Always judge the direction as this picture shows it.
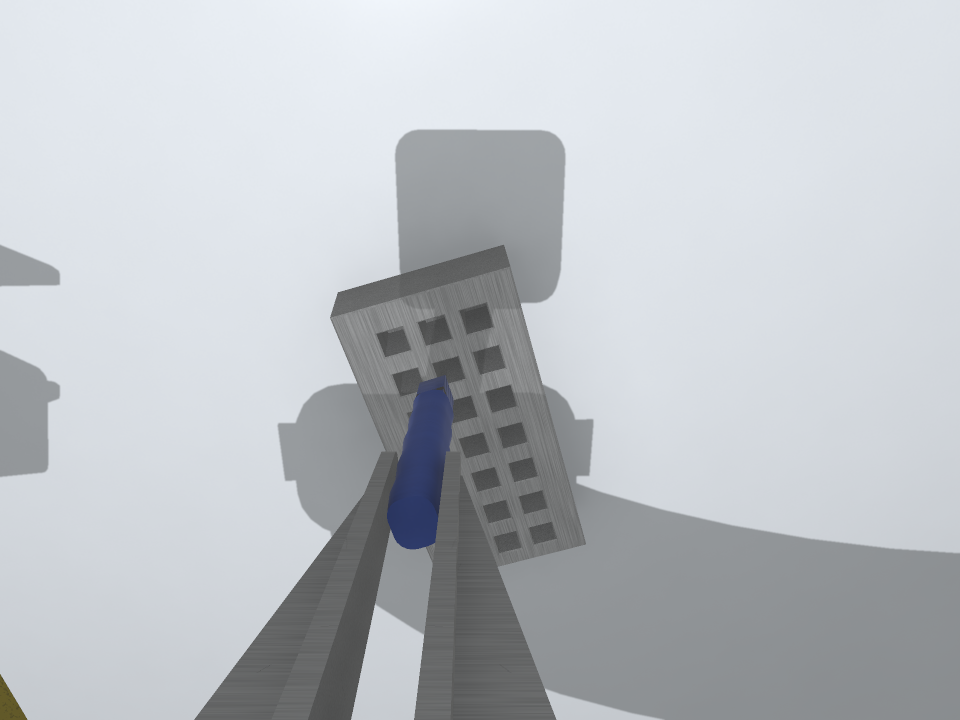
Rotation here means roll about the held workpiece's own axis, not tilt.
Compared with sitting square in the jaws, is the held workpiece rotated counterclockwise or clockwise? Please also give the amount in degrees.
18 degrees counterclockwise
